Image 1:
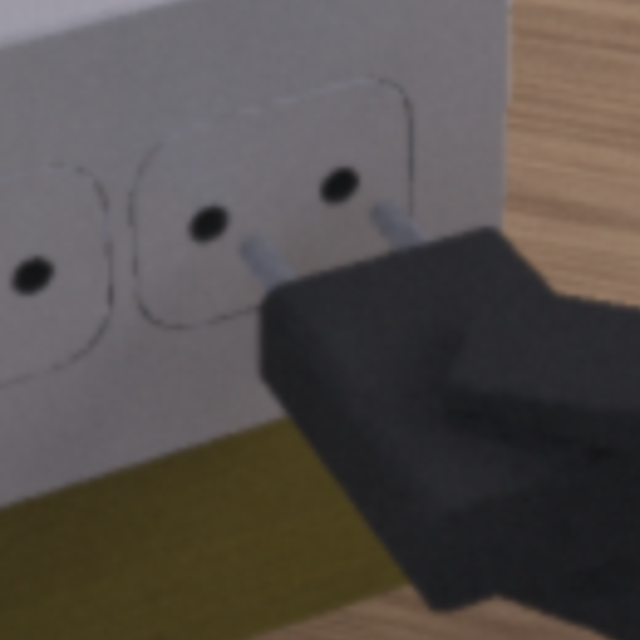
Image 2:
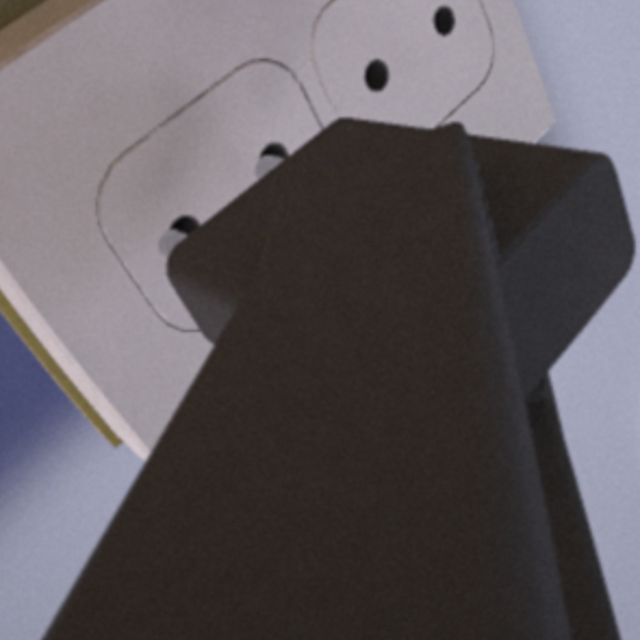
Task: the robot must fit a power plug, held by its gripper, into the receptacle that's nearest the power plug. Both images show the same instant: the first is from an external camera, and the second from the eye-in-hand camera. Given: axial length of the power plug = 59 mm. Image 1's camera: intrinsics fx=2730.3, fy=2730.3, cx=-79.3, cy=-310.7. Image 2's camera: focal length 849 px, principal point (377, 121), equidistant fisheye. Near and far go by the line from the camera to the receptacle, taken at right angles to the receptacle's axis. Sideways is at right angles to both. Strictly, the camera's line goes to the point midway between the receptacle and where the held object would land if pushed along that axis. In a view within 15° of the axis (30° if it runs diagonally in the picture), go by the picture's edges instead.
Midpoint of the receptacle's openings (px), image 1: (274, 205)
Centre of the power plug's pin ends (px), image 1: (318, 228)
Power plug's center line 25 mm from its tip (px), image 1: (412, 342)
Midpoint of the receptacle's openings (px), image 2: (230, 195)
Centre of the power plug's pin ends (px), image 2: (218, 206)
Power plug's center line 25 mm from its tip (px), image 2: (319, 240)
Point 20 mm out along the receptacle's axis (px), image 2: (306, 219)
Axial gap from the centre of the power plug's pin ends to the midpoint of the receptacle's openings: 4.3 mm
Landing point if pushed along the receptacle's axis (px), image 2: (204, 201)
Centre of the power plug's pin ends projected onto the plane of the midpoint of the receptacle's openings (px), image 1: (303, 209)
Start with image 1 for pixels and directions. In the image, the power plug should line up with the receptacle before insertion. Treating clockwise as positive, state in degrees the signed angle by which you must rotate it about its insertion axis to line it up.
-2°
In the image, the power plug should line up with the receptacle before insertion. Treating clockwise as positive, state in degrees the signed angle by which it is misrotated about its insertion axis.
+2°
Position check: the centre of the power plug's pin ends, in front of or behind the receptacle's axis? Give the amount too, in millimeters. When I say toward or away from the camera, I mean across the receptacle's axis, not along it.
3.9 mm behind
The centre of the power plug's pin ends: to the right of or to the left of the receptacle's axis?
Right
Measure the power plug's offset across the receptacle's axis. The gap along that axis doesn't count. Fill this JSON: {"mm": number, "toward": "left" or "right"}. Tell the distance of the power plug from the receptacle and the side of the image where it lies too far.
{"mm": 2.5, "toward": "right"}
